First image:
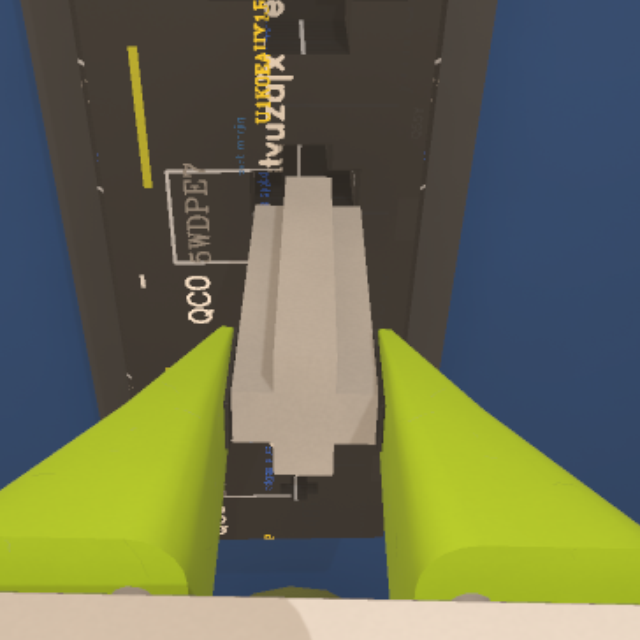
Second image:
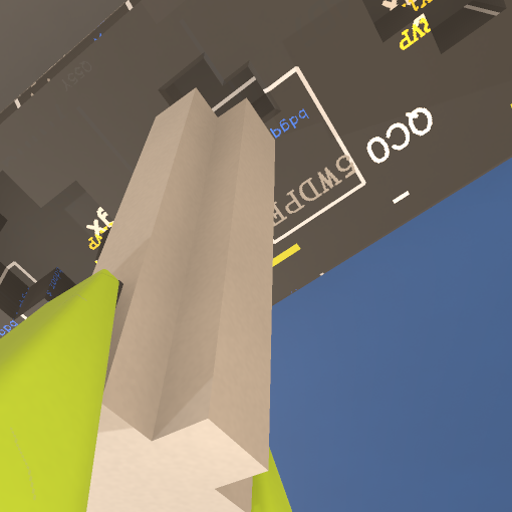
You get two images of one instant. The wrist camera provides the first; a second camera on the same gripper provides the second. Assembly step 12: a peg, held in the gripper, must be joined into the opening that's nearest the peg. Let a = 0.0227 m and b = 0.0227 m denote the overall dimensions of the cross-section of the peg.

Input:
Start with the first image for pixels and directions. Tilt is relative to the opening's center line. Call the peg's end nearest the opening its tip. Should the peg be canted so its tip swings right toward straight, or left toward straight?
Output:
Left
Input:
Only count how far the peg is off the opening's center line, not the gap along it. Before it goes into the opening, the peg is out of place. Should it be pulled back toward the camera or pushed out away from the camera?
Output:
Pushed out
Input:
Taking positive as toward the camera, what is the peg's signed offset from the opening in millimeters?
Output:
+1.9 mm
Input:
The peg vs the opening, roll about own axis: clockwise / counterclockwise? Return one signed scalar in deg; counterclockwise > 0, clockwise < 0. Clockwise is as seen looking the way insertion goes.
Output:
0
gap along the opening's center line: 16.3 mm
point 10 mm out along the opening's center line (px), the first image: (306, 217)
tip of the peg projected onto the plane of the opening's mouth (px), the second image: (210, 128)
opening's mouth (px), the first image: (304, 192)
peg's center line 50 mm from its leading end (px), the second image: (178, 326)
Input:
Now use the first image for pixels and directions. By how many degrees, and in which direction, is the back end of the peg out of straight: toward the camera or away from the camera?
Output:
11°, toward the camera
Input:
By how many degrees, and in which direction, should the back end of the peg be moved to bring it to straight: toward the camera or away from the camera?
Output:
11°, away from the camera
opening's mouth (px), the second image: (217, 122)
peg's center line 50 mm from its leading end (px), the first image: (305, 344)
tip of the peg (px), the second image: (212, 151)
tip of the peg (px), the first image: (307, 226)
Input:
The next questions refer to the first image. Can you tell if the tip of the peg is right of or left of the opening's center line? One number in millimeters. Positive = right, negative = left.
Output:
0.2
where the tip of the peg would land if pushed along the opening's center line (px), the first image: (305, 185)
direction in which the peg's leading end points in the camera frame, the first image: [0.02, -0.56, 0.83]
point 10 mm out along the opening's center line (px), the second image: (219, 136)
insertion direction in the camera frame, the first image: [-0.02, -0.70, 0.71]
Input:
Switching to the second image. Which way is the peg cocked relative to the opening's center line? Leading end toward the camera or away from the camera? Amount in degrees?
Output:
toward, 8°
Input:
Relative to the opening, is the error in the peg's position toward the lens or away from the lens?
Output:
Away from the lens
